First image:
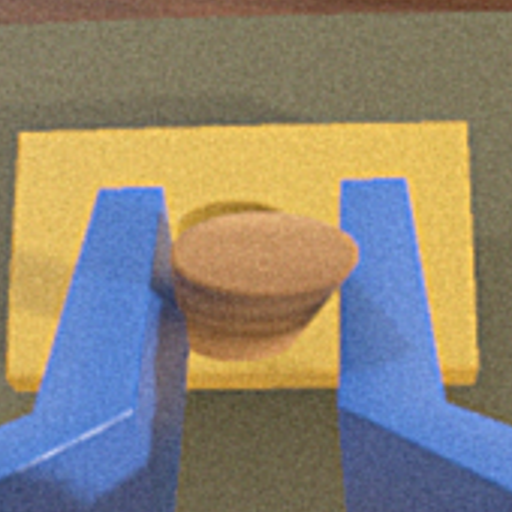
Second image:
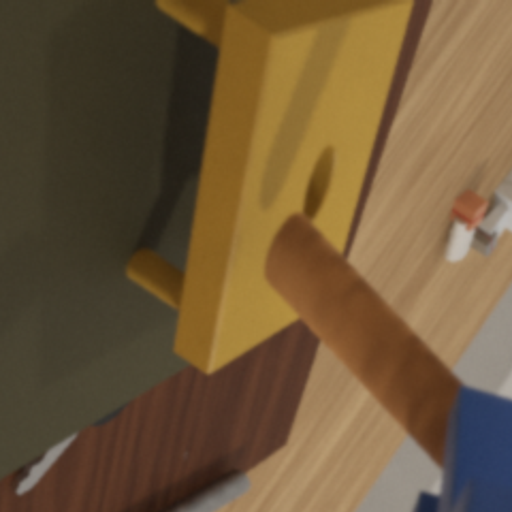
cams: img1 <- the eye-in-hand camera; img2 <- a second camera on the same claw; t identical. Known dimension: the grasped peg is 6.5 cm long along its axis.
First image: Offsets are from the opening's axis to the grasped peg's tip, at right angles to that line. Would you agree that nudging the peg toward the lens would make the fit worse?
Yes

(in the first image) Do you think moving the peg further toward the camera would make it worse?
Yes

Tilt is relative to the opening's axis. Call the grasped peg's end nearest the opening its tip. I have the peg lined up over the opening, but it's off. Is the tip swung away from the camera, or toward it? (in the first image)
Away from the camera.

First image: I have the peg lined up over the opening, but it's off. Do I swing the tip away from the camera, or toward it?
Toward the camera.

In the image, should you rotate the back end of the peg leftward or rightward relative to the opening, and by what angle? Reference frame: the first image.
Leftward, 3°

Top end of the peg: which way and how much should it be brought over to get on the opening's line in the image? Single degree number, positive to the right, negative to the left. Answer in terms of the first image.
-3°

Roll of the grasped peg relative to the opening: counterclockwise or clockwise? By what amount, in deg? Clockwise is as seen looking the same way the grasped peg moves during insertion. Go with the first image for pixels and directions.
0°
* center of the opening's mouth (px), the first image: [232, 225]
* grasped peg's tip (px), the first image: [238, 335]
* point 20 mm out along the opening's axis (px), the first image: [216, 153]
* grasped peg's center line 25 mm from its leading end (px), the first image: [245, 313]
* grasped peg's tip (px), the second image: [283, 247]
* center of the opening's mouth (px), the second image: [319, 185]
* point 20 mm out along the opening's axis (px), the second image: [438, 264]
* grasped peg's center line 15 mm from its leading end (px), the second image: [359, 328]
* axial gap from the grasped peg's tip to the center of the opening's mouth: 5.2 mm
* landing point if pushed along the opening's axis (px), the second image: [250, 225]
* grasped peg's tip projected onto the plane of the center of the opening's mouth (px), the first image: [242, 349]
